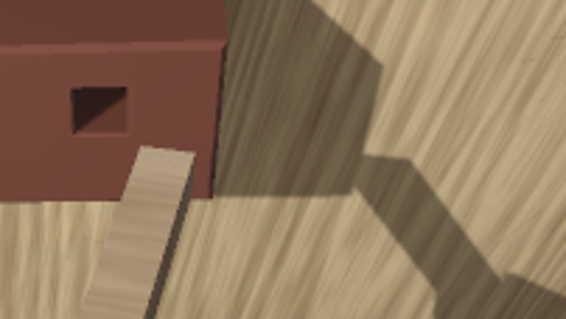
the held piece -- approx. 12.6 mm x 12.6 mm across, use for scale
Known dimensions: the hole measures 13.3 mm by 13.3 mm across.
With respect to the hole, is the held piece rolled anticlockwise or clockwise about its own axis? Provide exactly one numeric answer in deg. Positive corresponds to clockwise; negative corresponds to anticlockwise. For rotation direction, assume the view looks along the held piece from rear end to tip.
0

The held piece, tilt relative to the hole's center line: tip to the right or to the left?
Right

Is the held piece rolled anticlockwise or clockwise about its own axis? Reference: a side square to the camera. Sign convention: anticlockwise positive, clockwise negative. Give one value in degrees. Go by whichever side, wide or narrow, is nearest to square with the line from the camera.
13

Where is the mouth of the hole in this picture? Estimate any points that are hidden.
(100, 112)

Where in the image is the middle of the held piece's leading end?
(167, 169)

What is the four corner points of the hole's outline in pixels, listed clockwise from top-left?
(73, 90), (127, 89), (127, 134), (75, 135)

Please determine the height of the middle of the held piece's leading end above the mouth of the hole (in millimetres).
21.6

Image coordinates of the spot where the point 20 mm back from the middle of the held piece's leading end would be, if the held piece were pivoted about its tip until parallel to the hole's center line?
(169, 226)

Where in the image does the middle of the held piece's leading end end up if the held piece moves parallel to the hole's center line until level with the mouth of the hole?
(165, 113)
